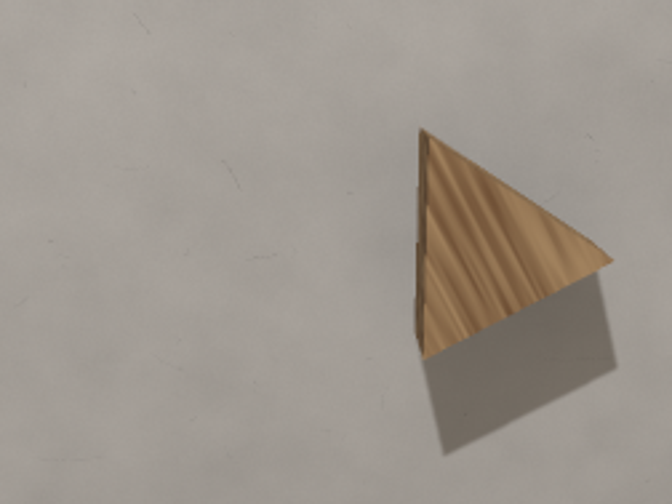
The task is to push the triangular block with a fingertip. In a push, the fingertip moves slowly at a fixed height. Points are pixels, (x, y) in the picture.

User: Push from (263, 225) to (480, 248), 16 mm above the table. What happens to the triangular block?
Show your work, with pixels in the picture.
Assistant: In the picture, it goes mostly right.
The center of mass is at (482, 244).
The push's line passes through the center of mass.
Pushing right, through the center of mass, slides it with almost no turn.
Answer: It slides along with almost no turn.
